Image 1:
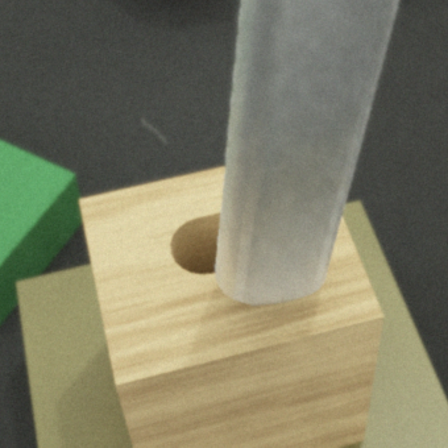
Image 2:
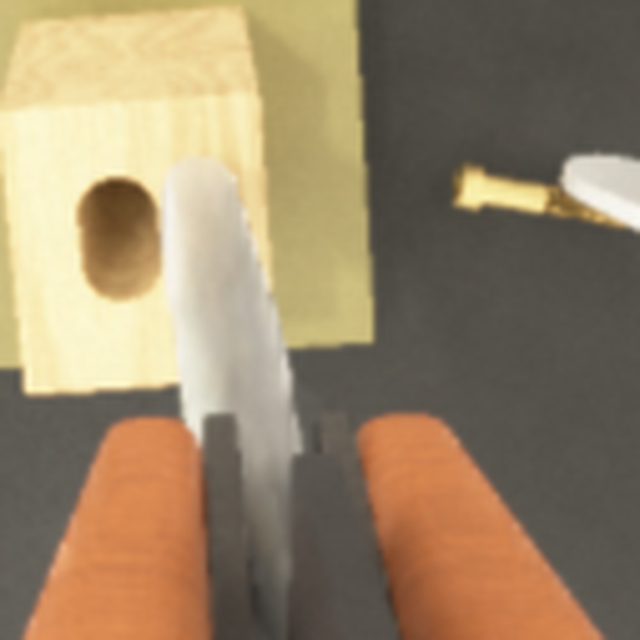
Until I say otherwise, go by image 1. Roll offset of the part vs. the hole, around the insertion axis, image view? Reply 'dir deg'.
cw 5
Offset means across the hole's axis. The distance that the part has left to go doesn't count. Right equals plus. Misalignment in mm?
5 mm
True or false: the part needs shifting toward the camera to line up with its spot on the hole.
False
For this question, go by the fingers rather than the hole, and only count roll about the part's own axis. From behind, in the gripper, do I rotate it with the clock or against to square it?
against
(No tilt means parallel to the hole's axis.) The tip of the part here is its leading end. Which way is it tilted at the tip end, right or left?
left
